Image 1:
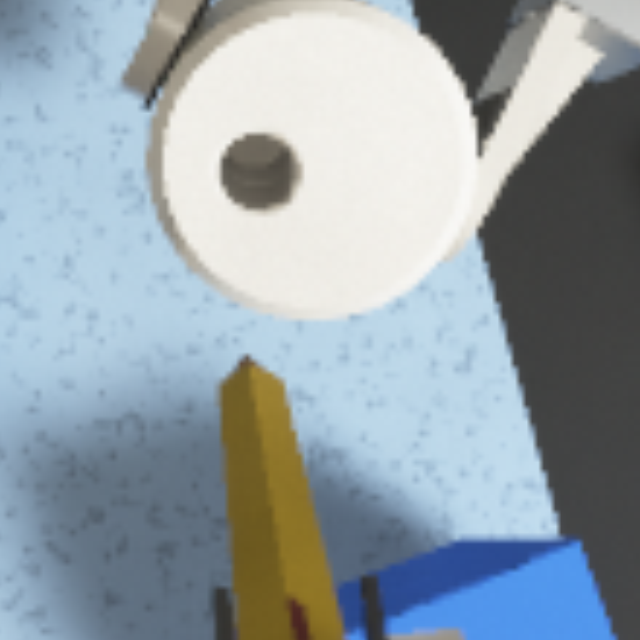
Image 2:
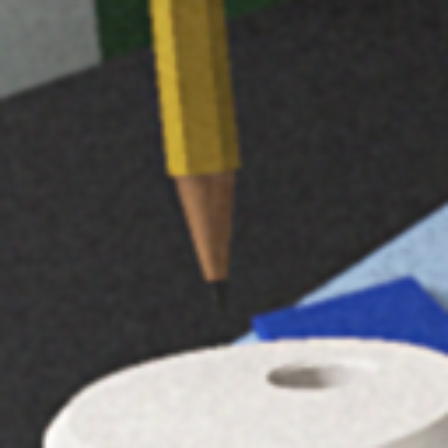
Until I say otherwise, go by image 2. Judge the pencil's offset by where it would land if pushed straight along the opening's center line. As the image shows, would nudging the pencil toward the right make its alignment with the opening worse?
No
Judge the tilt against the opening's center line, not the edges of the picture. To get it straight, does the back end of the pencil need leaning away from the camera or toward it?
Away from the camera
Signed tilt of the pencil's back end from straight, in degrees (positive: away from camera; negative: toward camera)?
-2.2°
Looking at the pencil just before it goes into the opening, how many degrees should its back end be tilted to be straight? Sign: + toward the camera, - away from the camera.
-2.2°
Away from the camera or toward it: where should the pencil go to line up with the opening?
Toward it
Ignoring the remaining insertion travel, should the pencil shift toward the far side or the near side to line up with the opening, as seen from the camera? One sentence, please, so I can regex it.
It should shift toward the near side.
